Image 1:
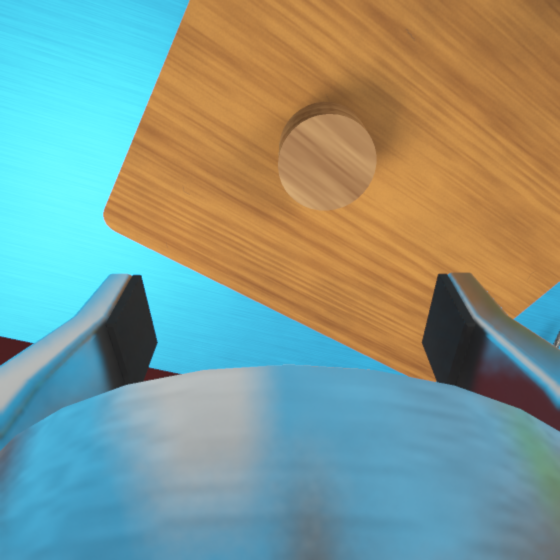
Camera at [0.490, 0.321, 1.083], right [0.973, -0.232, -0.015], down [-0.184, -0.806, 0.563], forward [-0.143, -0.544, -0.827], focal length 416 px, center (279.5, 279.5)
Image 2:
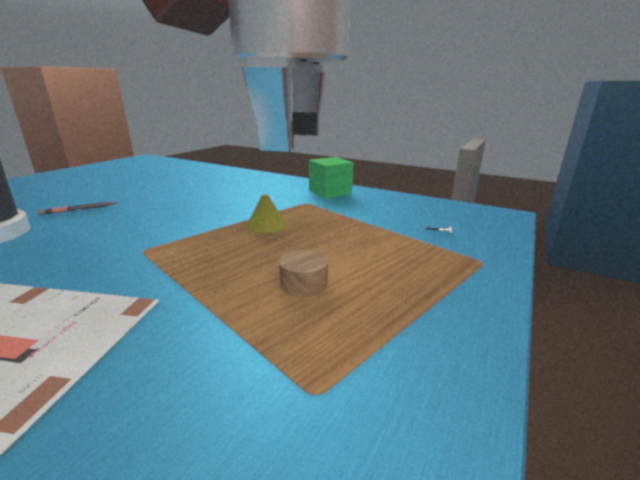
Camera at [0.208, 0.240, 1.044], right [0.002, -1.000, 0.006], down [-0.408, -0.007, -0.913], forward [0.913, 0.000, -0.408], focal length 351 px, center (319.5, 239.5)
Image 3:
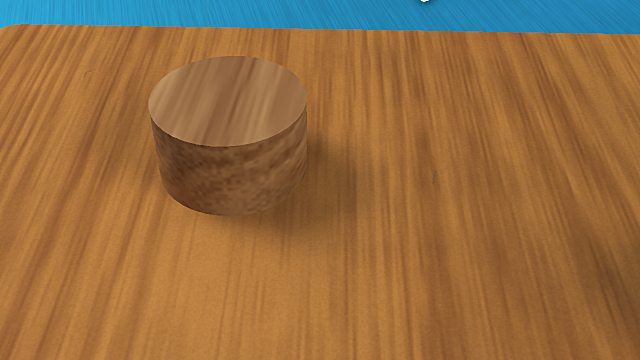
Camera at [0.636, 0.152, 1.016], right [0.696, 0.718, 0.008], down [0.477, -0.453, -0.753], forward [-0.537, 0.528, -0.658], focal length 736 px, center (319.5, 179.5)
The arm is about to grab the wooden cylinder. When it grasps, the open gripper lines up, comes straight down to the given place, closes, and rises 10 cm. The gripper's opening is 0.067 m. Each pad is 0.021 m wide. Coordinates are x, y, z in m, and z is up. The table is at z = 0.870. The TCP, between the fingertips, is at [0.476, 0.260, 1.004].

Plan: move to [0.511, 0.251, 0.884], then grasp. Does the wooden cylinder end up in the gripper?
No

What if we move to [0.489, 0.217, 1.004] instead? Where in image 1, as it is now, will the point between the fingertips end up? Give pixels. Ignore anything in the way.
[364, 415]

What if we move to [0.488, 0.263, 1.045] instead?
[360, 449]
